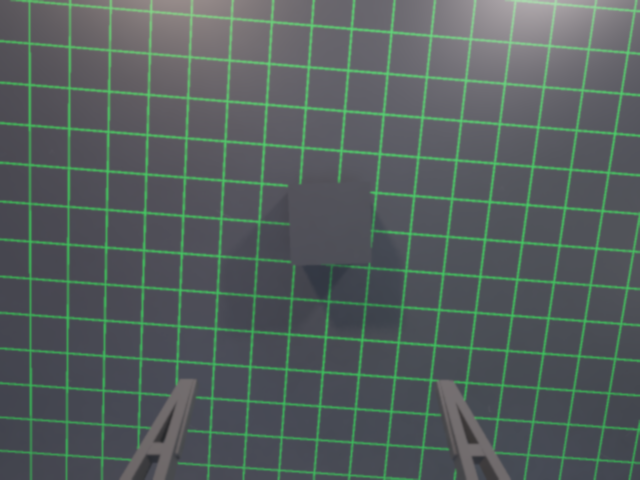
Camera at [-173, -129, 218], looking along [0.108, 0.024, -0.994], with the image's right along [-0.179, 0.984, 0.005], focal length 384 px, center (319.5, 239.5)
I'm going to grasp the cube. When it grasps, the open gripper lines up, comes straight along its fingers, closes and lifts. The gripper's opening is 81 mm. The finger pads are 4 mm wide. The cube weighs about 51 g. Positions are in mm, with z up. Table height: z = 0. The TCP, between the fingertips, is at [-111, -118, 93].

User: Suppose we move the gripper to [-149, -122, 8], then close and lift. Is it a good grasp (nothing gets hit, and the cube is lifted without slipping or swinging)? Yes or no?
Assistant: Yes
